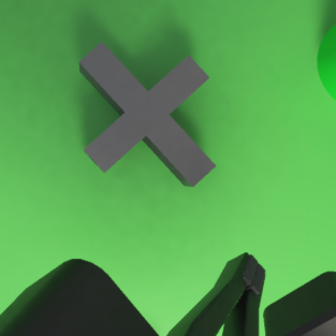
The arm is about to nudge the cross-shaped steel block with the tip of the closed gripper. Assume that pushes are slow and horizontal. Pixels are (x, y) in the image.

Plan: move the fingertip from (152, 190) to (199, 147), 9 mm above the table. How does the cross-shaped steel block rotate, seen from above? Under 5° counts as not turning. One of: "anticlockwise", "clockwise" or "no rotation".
anticlockwise
